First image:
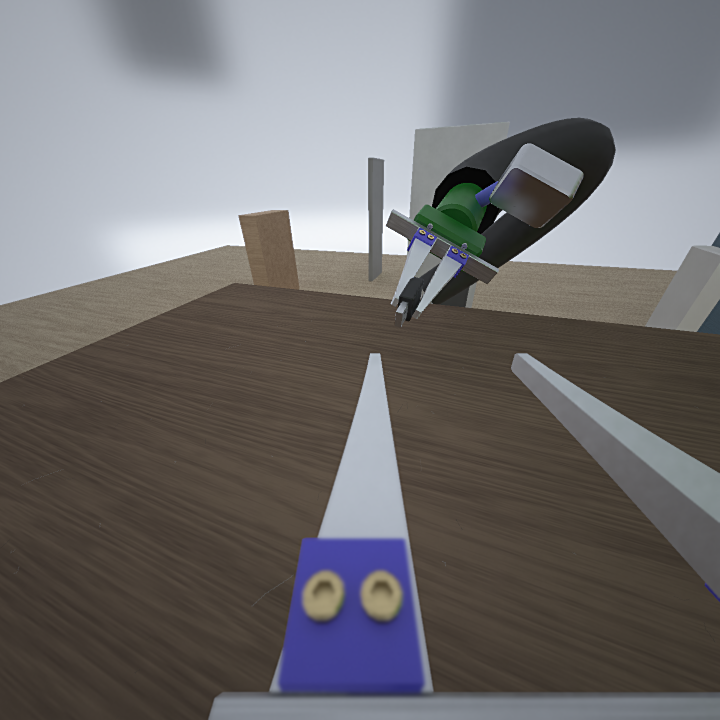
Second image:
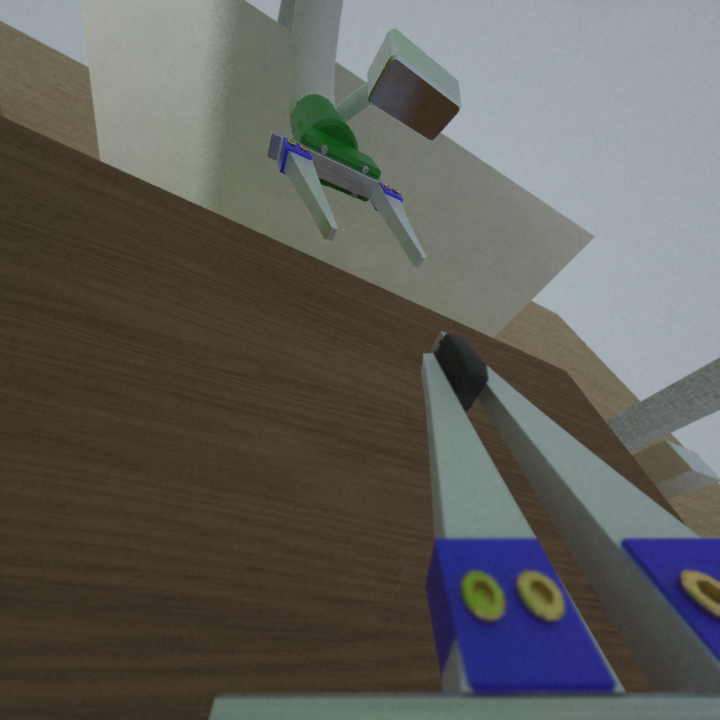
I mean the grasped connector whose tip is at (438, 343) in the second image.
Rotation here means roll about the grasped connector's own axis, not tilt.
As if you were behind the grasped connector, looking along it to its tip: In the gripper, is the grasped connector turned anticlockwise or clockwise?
Clockwise
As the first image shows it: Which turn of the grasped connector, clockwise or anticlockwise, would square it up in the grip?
Clockwise
